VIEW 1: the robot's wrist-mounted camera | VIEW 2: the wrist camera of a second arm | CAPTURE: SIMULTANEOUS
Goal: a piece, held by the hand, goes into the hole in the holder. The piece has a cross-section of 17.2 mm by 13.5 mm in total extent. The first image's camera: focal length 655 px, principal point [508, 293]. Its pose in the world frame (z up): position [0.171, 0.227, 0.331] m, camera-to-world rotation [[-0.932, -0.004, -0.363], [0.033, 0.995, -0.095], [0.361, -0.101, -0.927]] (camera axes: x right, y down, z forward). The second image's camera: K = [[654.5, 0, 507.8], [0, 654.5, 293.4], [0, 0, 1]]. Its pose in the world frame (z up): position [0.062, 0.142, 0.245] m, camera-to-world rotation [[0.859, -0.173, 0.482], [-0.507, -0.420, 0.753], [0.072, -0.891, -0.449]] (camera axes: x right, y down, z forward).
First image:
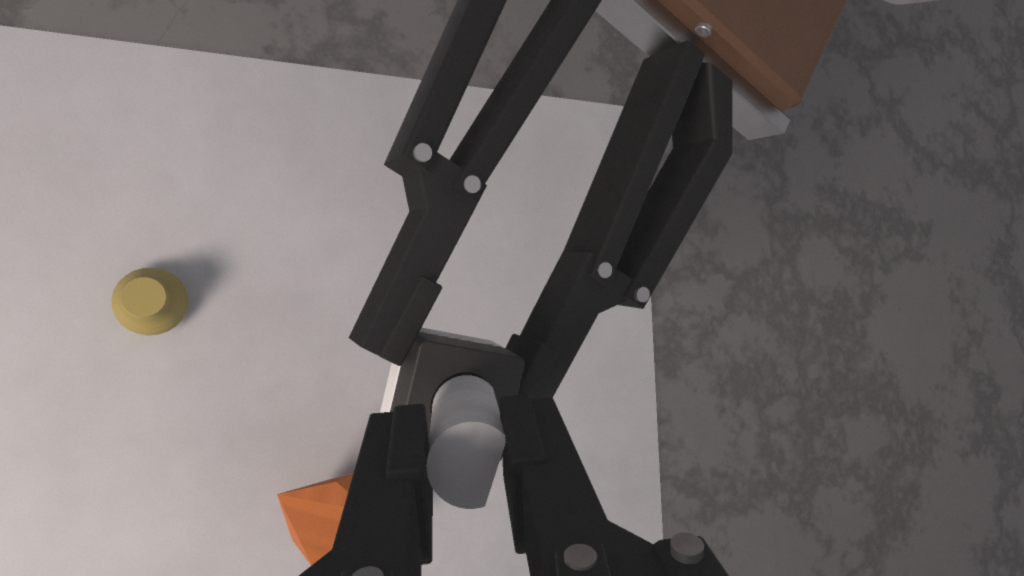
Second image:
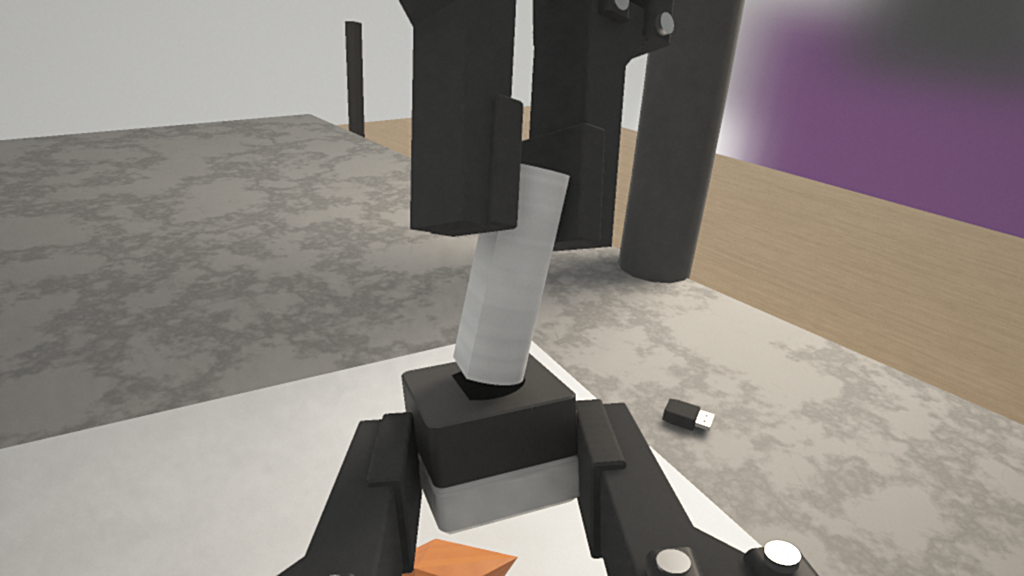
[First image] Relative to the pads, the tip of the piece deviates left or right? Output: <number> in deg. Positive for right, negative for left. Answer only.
0

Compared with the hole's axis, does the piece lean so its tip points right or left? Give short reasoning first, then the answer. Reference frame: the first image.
Tip at [466, 408]
30 mm back along its center line: [469, 445]
If it were straight, that would be at [511, 450]
The difference has a component of 39.9 px left
At about 4.48 px/mm, that's 39.9 / 4.48 = 8.9 mm
Its rear end leans asin(8.9 / 30) = 17° that way, so its tip points right
=> Right

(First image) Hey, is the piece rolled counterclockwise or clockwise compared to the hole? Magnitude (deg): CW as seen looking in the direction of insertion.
Clockwise, 4 degrees

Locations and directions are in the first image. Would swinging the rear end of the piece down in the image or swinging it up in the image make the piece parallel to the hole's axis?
Down
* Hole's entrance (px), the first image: [462, 405]
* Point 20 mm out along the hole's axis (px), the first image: [490, 430]
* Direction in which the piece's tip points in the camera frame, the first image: [-0.09, -0.09, 0.99]
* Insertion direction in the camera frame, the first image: [-0.38, -0.14, 0.91]
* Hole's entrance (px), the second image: [483, 382]
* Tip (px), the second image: [482, 370]
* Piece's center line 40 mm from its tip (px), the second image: [524, 177]
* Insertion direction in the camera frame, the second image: [0.07, 0.96, 0.27]
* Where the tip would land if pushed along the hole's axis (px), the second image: [483, 382]
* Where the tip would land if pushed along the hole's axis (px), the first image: [462, 405]

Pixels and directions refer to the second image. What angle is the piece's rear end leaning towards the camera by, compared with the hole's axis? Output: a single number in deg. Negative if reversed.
-6

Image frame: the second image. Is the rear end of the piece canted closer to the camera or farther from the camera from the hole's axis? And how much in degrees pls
Farther, 6 degrees

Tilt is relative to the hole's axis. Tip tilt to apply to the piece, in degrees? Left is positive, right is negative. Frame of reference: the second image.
-17°

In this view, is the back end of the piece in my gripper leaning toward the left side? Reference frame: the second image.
No
